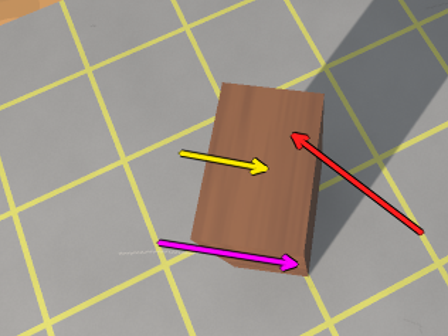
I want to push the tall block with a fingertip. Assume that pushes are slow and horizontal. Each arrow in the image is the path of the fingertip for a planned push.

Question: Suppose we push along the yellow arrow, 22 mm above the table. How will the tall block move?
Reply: It slides, and turns clockwise by about 30° (seen from above).
